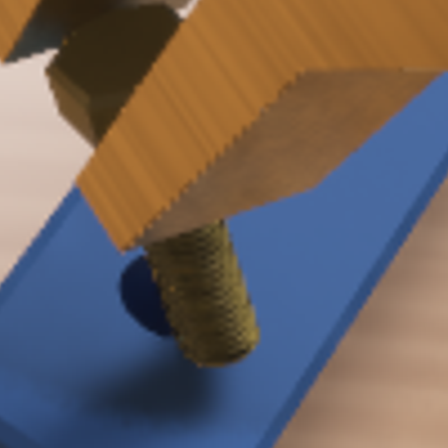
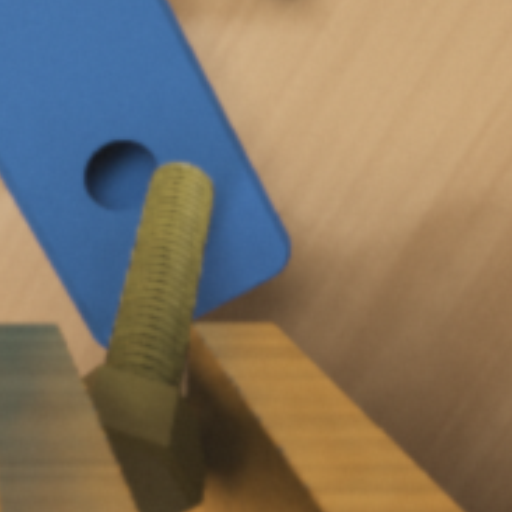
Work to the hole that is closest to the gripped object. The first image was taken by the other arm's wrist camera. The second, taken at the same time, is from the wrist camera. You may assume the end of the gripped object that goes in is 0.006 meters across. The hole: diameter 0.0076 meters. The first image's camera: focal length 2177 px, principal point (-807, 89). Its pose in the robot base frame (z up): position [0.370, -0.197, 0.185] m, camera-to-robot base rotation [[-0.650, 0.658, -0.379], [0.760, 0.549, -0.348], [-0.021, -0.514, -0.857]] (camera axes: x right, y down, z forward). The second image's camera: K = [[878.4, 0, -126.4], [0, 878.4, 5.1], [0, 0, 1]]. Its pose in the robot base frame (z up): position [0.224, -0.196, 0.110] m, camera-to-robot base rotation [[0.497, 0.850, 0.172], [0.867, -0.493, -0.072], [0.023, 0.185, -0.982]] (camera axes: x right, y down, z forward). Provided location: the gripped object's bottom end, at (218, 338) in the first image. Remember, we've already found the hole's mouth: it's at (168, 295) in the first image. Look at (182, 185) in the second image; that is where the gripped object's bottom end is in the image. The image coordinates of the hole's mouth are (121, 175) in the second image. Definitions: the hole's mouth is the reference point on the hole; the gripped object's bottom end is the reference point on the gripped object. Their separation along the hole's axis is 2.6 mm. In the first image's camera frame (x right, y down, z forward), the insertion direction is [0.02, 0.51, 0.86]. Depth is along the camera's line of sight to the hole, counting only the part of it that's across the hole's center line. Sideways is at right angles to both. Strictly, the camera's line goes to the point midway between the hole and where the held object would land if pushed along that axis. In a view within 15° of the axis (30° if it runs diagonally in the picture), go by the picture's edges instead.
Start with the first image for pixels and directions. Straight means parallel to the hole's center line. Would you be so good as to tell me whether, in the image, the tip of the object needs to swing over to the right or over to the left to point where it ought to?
It needs to swing 32° over to the left.

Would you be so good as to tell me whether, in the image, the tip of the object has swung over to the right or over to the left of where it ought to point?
It has swung 32° over to the right.

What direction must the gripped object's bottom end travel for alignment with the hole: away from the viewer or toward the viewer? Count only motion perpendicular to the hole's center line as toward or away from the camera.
away

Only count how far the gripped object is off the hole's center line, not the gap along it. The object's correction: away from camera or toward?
Away from the camera.

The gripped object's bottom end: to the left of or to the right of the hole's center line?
right

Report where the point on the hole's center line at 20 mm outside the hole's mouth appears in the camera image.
(270, 173)

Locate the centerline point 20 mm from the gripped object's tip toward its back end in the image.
(162, 166)

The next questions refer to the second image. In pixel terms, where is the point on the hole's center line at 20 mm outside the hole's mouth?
(198, 272)

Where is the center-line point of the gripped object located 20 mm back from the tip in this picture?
(148, 345)

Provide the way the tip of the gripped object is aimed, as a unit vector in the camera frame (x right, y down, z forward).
[0.41, -0.48, 0.78]

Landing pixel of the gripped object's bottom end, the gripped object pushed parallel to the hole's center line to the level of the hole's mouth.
(172, 175)

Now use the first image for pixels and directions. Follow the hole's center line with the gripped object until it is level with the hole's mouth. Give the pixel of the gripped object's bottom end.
(205, 352)

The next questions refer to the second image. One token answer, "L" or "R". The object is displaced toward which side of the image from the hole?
R
